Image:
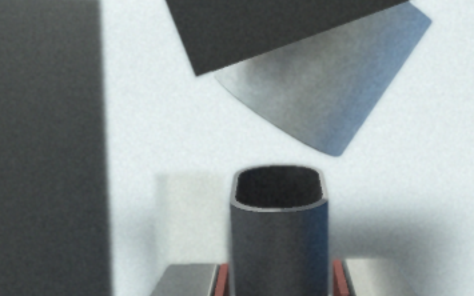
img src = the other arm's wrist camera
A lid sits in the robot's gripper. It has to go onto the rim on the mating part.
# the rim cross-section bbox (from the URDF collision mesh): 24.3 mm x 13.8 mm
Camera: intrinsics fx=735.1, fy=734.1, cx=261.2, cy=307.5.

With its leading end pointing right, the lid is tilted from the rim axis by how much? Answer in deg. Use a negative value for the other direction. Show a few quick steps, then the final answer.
Leading end at [276, 105]
10 mm back along its center line: [317, 40]
If it were straight, that would be at [274, 27]
The difference has a component of 42.9 px right
At about 7.66 px/mm, that's 42.9 / 7.66 = 5.6 mm
Its rear end leans asin(5.6 / 10) = 34° that way, so its leading end points left
Final answer: -34
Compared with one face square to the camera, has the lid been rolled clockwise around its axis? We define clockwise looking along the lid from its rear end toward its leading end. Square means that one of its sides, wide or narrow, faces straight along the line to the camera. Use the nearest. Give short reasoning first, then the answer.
Across its leading end, its midline runs from [214, 65] to [336, 144]
Square to the camera, that would run from [214, 64] to [337, 146]
So it's rolled about 6° counterclockwise
Final answer: no
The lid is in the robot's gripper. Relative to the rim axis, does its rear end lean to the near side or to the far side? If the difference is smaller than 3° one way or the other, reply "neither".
neither
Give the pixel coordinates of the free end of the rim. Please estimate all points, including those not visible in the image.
[278, 184]
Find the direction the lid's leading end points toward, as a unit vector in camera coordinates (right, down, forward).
[-0.53, 0.76, 0.37]
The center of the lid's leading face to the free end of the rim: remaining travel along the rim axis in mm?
11.4 mm
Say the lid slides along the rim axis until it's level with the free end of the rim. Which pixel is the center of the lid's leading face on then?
[278, 186]
